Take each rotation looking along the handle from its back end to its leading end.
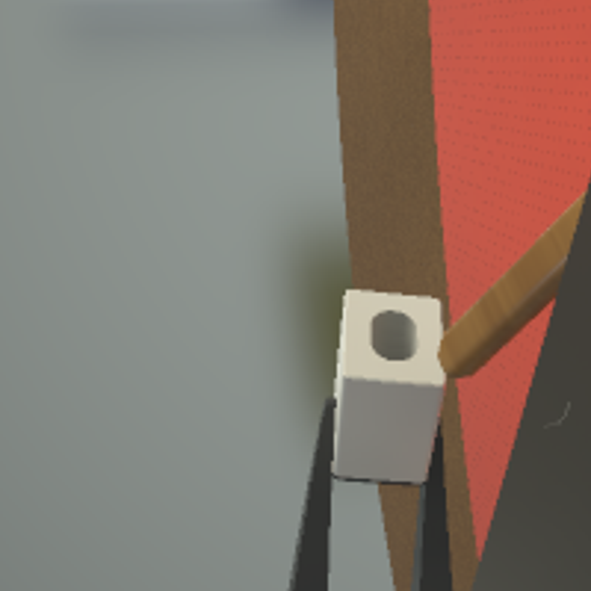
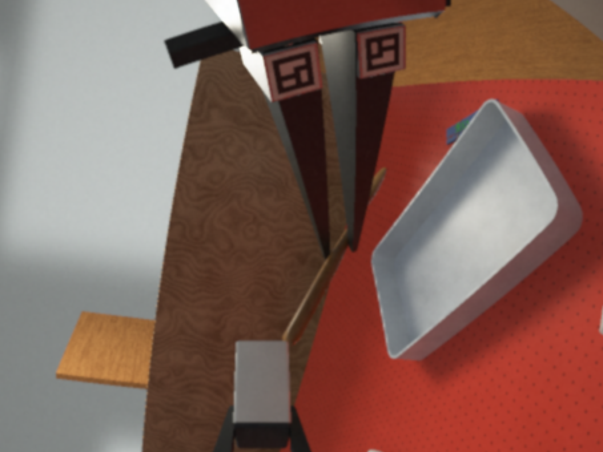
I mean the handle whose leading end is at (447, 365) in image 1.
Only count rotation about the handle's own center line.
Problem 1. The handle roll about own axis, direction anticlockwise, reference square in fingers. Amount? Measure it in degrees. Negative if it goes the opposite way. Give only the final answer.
34
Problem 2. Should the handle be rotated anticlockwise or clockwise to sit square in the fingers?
clockwise
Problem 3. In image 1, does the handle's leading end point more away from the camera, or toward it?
away
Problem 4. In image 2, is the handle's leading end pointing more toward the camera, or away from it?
toward
